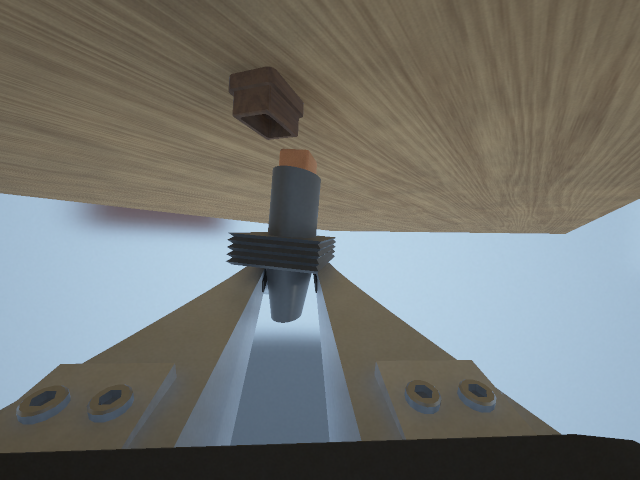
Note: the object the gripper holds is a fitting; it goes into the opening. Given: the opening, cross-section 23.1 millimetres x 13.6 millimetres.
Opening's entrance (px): (267, 127)
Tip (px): (300, 156)
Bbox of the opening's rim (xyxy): [238, 113, 292, 138]
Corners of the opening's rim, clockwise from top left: (238, 117), (266, 113), (292, 135), (268, 138)
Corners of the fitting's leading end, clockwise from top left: (280, 148), (308, 149), (316, 162), (292, 161)
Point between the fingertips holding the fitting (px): (291, 265)
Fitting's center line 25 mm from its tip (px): (295, 211)
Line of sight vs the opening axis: 67.8°
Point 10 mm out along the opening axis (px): (266, 149)
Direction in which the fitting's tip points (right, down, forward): [0.09, -1.00, -0.05]
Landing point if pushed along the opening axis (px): (301, 129)
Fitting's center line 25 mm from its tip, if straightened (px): (297, 211)
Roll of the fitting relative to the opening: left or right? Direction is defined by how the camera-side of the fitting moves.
Right
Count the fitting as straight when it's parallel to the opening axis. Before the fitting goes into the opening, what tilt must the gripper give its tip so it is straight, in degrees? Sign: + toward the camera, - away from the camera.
-3.8°
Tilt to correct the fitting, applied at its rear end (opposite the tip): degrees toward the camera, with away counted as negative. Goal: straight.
3.8°
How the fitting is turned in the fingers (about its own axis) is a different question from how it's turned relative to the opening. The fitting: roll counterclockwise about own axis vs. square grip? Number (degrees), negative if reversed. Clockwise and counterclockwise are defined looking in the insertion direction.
13.3
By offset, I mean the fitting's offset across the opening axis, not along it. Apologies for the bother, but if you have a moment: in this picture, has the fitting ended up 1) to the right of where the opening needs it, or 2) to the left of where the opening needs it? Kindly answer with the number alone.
1
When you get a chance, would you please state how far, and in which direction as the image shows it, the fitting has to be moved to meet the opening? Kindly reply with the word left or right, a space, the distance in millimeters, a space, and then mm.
left 15 mm
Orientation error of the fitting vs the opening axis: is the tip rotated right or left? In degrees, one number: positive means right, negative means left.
1.8
